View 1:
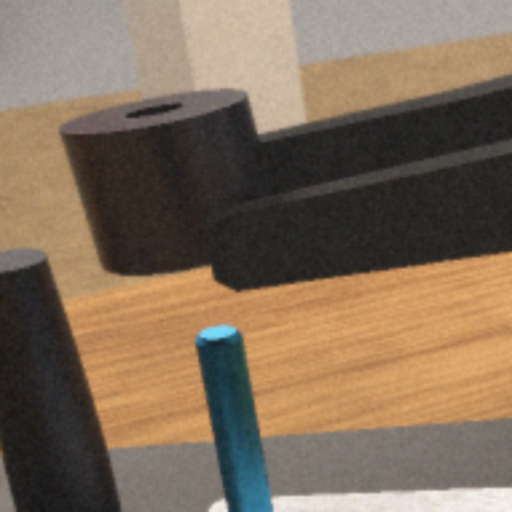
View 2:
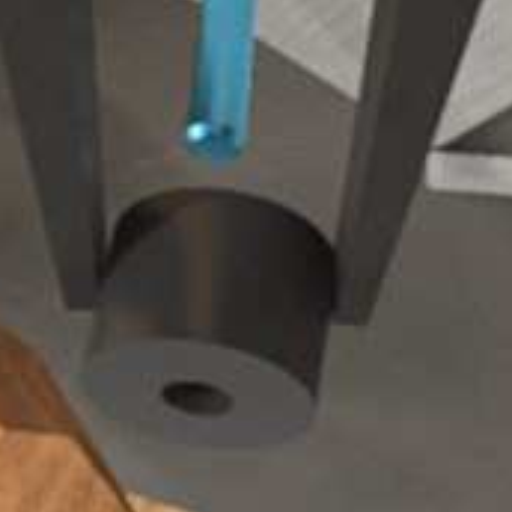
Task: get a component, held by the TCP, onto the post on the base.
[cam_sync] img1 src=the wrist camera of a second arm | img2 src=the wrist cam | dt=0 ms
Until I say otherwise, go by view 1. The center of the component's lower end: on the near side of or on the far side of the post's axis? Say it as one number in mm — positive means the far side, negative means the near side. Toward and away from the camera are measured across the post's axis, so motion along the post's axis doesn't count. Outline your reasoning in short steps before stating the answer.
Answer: View 1: leading end at [192, 247], post at [217, 332]
View 2: leading end at [224, 252], post at [213, 148]
Let g be the gap along the axis, d the offset away from view 1's camera, and s the offset to the right in view 1
s ≈ -1.5 mm
In view 1 it looks 13.9 mm out along the axis: 0.94 g + 0.33 d = 13.9
In view 2 it looks 2.8 mm across the axis (right is positive): -0.96 d + 0.3 s = 2.8
Solving: g = 16.0 mm, d = -3.4 mm
Answer: -3.4
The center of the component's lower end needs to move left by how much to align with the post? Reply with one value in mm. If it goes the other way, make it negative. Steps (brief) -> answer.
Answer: Leading end at [192, 247], post at [217, 332]
Gap along the axis ≈ 15.8 mm
Pushed straight on, it lands at [210, 340]
Its miss has a component of 9.0 px left
Scale that way ≈ 6.15 px/mm
Offset = 9.0 / 6.15 = 1.5 mm
Answer: -1.5
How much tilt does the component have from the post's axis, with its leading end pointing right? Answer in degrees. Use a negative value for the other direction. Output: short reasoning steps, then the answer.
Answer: Leading end at [192, 247]
20 mm back along its center line: [157, 122]
If it were straight, that would be at [169, 121]
The difference has a component of 11.4 px left
At about 6.68 px/mm, that's 11.4 / 6.68 = 1.7 mm
Its back end leans asin(1.7 / 20) = 5° that way, so its leading end points right
Answer: 5
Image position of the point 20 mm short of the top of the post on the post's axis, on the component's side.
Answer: [196, 215]
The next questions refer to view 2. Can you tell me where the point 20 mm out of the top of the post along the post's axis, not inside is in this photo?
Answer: [201, 264]
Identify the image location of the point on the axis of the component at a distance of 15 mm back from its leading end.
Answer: [206, 351]
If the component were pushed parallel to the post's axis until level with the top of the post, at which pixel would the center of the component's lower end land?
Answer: [233, 161]
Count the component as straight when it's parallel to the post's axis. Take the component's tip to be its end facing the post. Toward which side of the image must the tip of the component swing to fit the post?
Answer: Left
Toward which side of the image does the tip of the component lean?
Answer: Right
